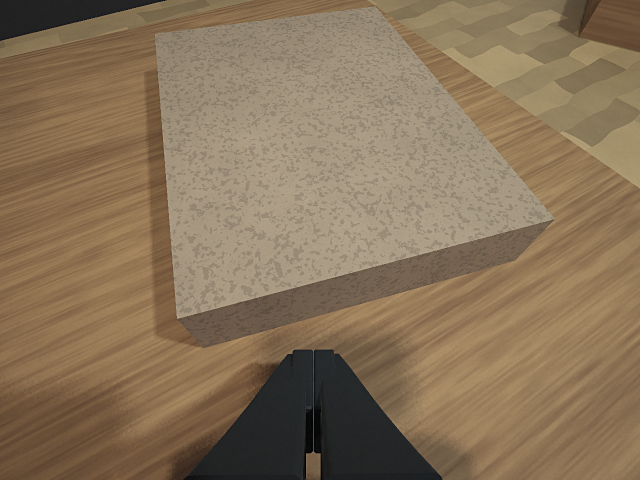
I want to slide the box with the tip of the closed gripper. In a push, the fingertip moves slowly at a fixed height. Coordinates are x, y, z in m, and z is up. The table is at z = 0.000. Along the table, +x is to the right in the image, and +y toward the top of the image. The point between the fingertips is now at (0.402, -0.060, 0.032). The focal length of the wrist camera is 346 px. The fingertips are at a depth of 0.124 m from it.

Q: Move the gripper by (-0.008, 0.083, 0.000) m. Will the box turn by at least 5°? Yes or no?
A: No
